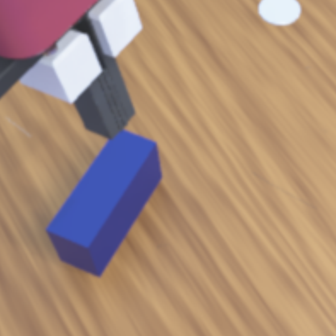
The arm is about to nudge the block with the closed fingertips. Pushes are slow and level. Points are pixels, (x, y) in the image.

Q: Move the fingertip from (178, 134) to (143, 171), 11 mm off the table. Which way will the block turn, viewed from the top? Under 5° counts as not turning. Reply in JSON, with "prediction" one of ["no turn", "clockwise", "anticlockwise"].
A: {"prediction": "no turn"}
